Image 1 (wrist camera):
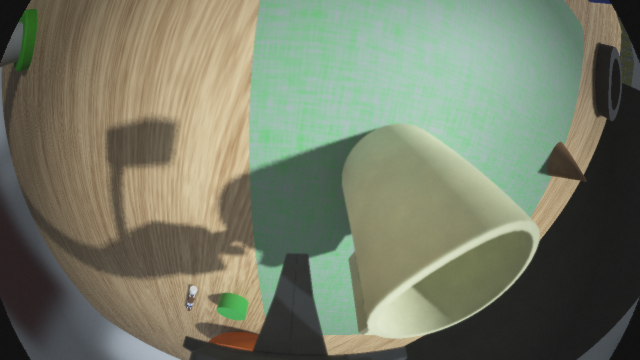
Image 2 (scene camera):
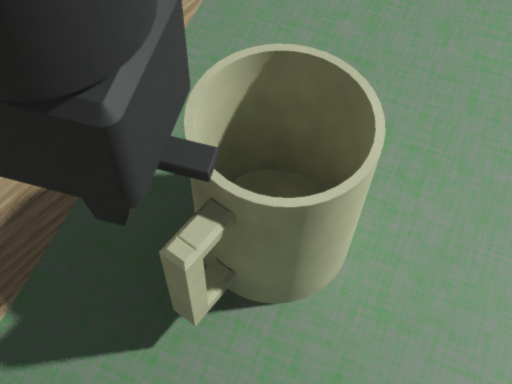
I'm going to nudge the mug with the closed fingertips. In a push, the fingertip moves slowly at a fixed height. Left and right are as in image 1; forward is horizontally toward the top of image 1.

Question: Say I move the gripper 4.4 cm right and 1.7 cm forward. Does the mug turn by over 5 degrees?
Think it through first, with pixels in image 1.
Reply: The push goes from (297, 255) to (377, 233).
In image 1, it goes mostly right.
The center of mass is at (411, 222).
The push's line passes through the center of mass.
Pushing right, through the center of mass, slides it with almost no turn.
Answer: No

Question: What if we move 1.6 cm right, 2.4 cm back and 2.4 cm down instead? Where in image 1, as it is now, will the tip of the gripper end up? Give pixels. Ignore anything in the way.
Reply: (323, 251)

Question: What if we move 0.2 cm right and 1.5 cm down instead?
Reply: (302, 238)
